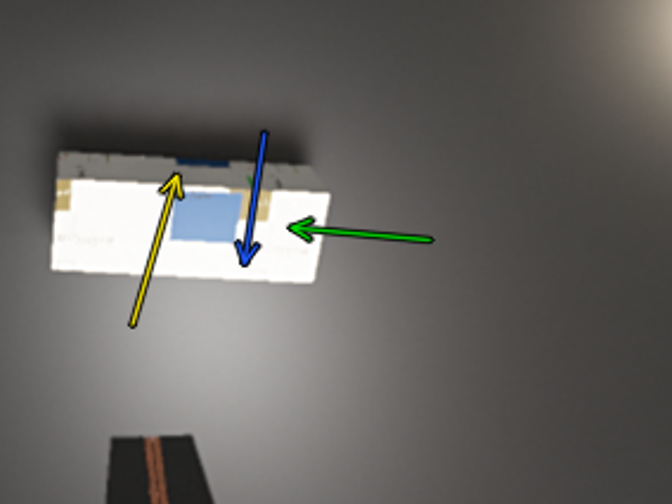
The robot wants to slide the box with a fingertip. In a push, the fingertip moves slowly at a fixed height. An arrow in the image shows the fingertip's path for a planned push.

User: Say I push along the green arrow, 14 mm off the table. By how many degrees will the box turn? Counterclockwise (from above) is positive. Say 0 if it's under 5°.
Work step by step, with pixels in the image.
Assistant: The push goes from (430, 240) to (291, 227).
In the image, it goes mostly left.
The center of mass is at (184, 216).
The push's line passes through the center of mass.
Pushing left, through the center of mass, slides it with almost no turn.
Answer: 0
